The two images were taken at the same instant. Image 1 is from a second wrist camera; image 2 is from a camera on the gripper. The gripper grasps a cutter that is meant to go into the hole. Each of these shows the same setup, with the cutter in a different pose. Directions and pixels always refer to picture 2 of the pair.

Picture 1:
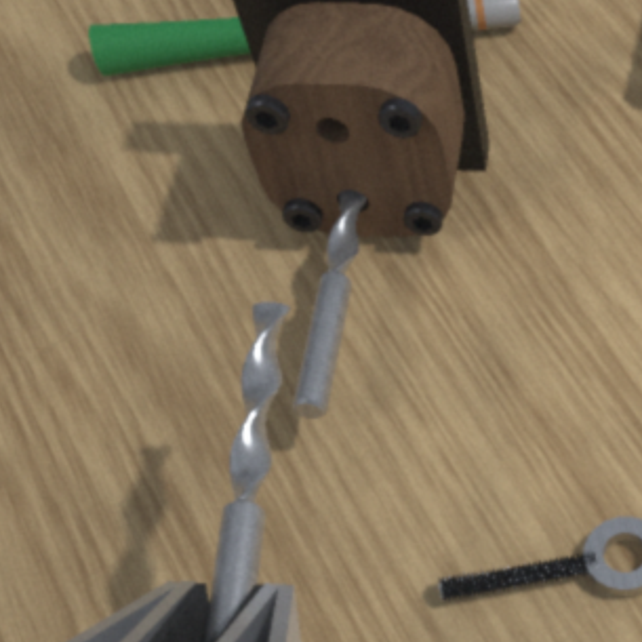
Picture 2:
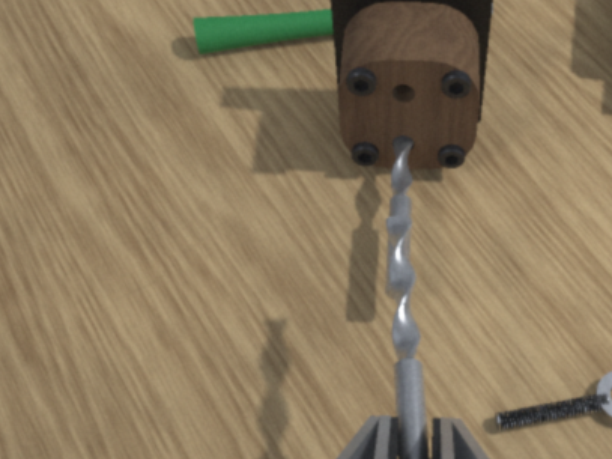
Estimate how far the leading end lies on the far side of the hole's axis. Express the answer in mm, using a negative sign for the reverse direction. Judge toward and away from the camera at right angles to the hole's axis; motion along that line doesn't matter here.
-8.1
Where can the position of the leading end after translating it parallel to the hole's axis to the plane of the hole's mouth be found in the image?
(405, 64)

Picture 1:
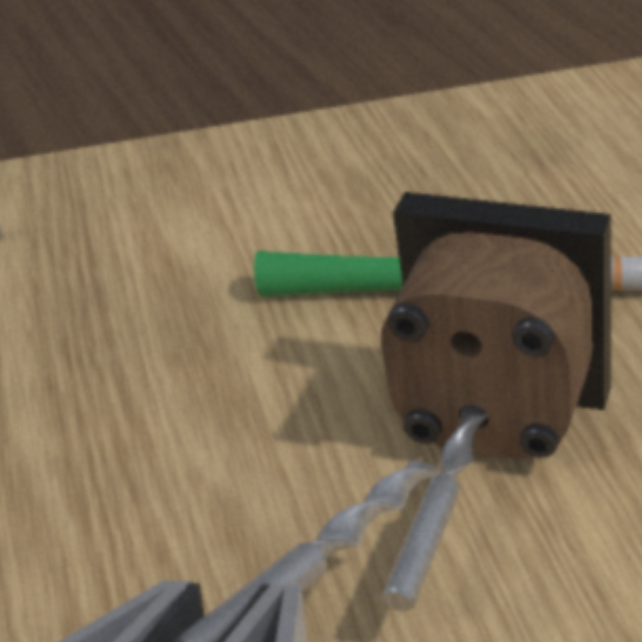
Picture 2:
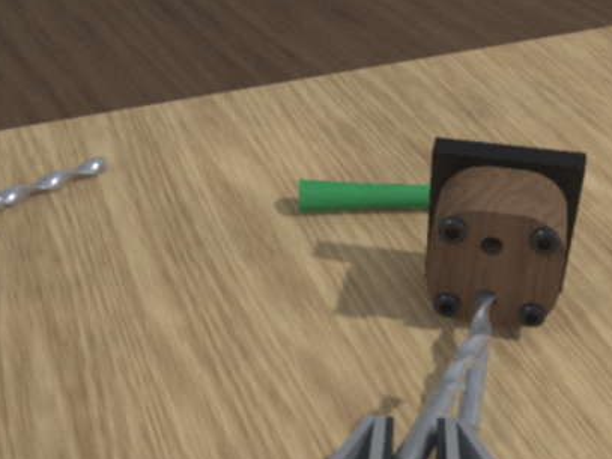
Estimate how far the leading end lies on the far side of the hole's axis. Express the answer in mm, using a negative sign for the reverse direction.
3.6
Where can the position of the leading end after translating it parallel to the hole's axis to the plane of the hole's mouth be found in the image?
(491, 259)

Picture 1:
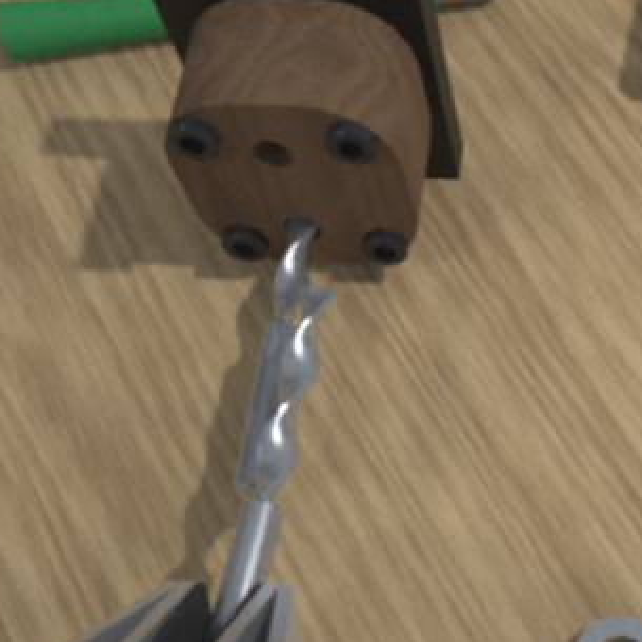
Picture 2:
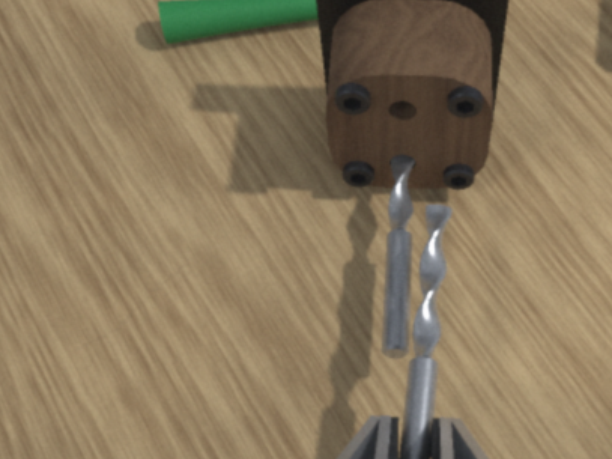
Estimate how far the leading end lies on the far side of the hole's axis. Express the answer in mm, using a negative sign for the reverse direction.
5.9
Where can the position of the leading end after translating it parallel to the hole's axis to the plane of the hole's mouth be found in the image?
(440, 133)

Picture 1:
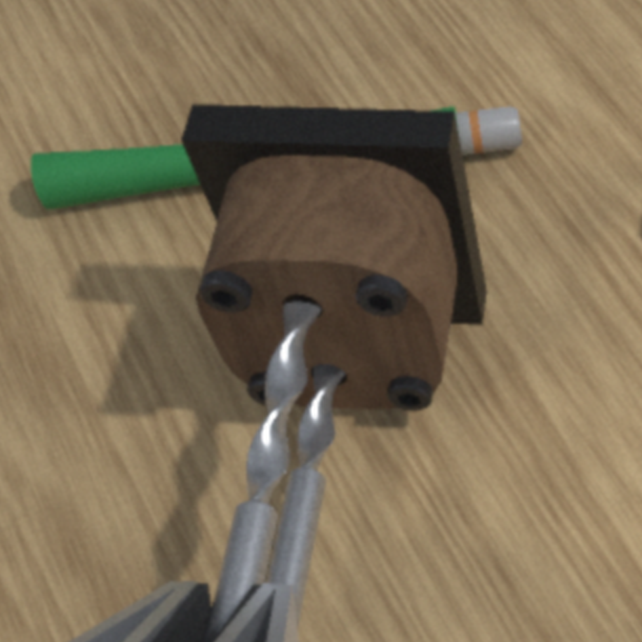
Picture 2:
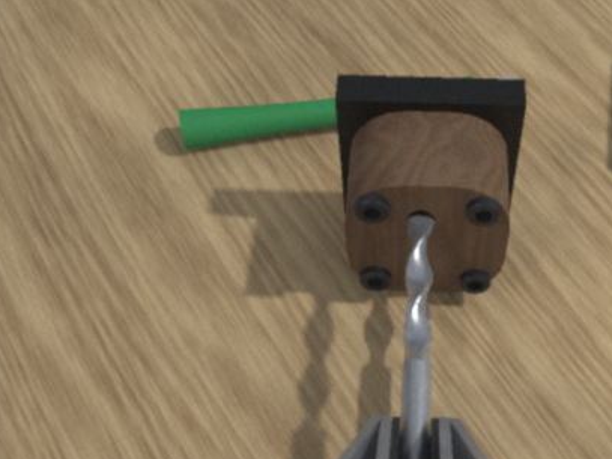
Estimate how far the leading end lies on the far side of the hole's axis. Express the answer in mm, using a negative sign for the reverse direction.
0.0
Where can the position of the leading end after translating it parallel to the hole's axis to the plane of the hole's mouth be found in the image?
(421, 219)
